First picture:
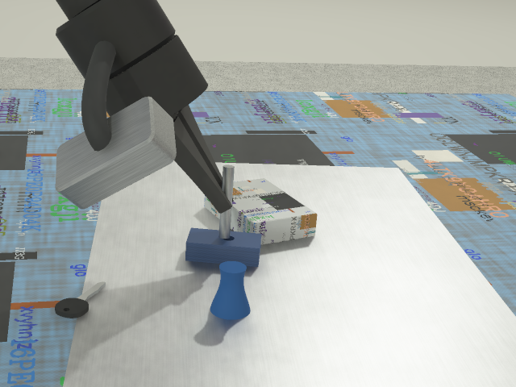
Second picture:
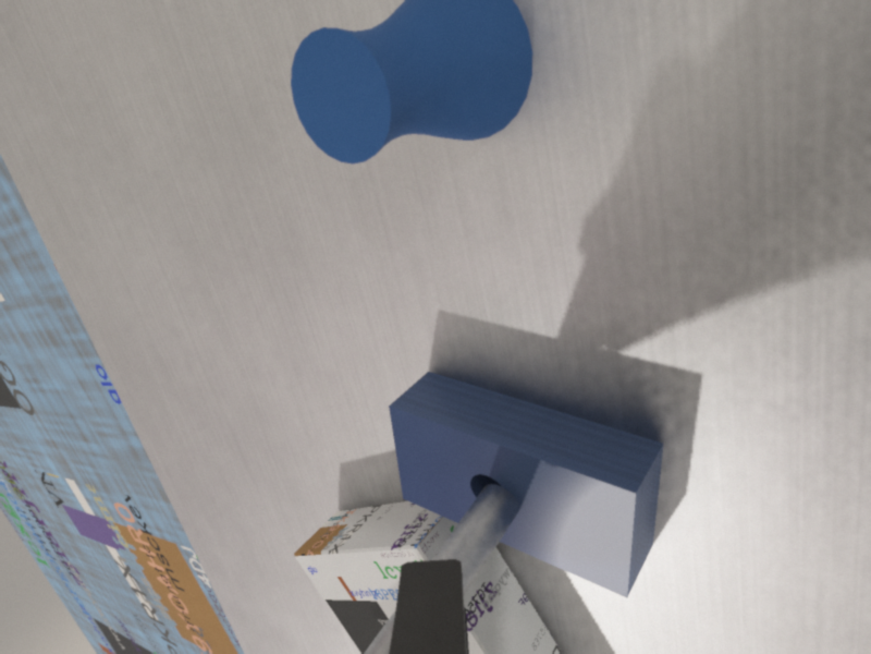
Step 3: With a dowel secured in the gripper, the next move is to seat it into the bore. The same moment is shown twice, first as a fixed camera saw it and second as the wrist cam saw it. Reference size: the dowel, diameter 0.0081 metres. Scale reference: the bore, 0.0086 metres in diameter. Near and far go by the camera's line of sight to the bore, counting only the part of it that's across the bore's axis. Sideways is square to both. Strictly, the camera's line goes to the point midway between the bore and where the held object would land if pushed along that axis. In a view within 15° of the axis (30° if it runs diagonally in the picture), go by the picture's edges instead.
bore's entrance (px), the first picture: (228, 238)
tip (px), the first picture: (224, 237)
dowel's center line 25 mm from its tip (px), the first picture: (226, 203)
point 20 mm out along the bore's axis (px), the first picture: (230, 212)
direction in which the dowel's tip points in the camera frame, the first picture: [-0.07, 0.96, 0.26]
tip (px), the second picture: (501, 499)
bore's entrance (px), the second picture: (488, 491)
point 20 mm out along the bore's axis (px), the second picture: (432, 561)
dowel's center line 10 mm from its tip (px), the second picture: (475, 537)
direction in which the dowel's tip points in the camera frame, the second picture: [0.55, -0.54, 0.64]
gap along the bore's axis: 0.6 mm
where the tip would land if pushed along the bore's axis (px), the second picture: (502, 498)
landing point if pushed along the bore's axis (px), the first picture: (224, 237)
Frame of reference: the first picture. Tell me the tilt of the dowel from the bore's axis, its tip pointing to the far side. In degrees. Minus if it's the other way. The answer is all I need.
-6
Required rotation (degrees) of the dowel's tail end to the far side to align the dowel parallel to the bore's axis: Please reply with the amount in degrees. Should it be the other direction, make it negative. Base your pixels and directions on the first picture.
-6
